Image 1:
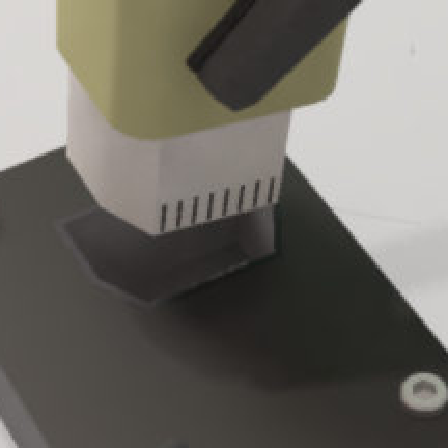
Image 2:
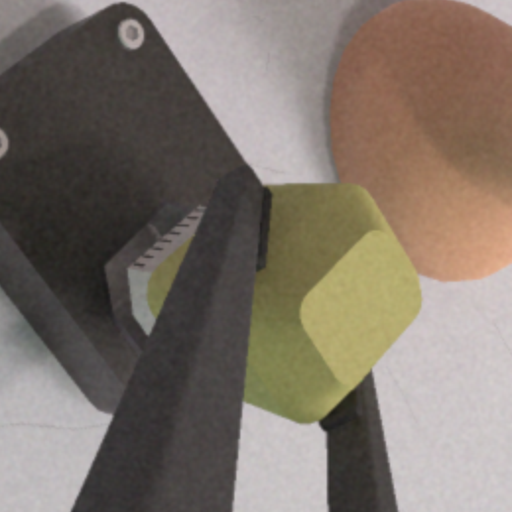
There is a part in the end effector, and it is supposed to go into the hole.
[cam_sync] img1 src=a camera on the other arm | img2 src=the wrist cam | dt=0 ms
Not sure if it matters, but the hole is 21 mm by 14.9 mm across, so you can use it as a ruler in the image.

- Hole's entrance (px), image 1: (180, 233)
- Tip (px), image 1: (184, 177)
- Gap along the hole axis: 7.7 mm
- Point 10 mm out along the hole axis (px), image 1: (174, 164)
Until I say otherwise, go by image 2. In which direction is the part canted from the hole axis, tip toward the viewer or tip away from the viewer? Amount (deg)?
Away, 7 degrees
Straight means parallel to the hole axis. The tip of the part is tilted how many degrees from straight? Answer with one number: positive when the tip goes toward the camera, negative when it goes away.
-7°
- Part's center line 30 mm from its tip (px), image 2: (310, 296)
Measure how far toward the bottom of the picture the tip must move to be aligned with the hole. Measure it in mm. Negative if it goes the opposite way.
-0.6
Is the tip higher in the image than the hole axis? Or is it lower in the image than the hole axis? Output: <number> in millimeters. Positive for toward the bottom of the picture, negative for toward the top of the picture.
0.6
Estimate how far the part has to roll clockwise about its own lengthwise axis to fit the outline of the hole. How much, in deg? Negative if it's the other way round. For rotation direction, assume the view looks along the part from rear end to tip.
-2
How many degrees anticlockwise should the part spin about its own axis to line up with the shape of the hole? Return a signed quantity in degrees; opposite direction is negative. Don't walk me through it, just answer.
2
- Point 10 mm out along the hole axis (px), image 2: (202, 269)
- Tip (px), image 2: (189, 275)
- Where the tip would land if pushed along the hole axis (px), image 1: (188, 229)
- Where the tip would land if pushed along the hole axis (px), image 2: (160, 276)
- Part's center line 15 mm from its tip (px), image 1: (197, 54)
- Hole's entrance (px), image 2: (164, 272)
